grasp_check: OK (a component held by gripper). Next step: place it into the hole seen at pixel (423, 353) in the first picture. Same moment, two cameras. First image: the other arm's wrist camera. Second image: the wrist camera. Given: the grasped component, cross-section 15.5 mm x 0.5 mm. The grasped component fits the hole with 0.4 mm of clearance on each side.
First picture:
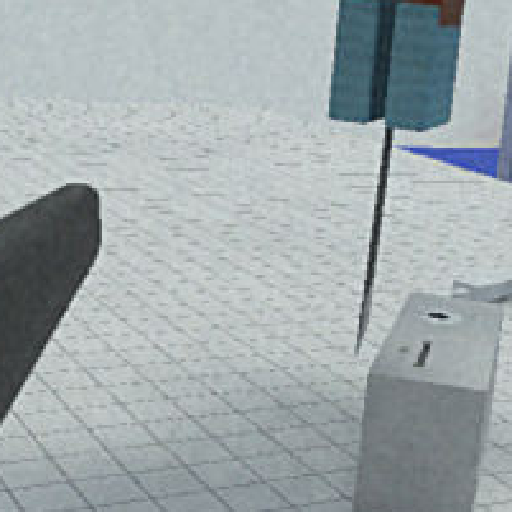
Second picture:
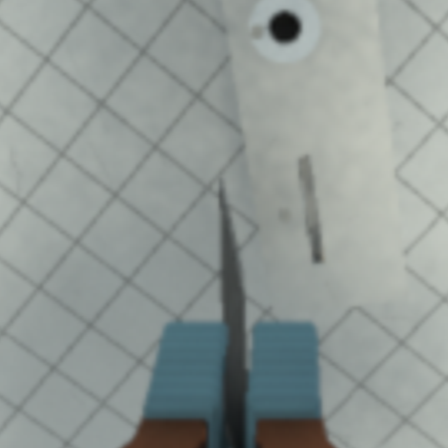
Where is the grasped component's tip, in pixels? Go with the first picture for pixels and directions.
[362, 337]
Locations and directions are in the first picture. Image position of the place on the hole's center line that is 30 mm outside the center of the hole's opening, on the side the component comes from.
[442, 193]
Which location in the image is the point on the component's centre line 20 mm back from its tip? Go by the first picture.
[375, 236]
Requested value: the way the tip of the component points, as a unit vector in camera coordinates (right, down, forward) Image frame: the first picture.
[-0.12, 0.95, 0.27]
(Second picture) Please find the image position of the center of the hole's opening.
[311, 211]
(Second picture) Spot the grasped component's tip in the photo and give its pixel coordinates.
[231, 225]
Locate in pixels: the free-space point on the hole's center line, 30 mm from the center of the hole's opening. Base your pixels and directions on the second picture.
[315, 286]
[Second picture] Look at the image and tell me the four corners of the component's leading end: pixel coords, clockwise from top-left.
[219, 178], [222, 178], [243, 270], [240, 271]
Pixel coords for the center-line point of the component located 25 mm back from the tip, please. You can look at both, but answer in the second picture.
[234, 310]
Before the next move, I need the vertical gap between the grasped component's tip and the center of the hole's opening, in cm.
0.1 cm
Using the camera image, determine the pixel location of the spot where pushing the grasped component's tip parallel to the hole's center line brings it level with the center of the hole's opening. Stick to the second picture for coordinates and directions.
[232, 223]
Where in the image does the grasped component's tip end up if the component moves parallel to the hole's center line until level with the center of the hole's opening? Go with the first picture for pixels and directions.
[361, 344]
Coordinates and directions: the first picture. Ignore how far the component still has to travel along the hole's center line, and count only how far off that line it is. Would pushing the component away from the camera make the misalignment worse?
Yes
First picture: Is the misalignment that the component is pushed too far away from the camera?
Yes
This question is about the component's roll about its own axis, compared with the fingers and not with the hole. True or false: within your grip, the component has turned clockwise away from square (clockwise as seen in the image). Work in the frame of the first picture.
False
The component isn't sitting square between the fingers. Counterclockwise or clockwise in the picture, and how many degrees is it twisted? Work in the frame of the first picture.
Counterclockwise, 10.1°
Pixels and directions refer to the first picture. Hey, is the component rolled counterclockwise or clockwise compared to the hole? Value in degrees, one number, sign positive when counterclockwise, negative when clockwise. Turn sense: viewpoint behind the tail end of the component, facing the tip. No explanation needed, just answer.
2.2
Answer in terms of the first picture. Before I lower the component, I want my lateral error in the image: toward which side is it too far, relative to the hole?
The left.
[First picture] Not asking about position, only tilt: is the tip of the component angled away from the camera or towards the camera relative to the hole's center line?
away
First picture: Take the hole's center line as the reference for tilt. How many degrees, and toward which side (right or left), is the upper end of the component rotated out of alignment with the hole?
1.5° to the right
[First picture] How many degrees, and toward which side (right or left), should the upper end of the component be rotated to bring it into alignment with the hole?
1.5° to the left
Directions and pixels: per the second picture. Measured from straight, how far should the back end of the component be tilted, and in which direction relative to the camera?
6.9°, toward the camera
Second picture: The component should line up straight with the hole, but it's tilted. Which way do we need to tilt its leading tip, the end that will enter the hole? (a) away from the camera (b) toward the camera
a
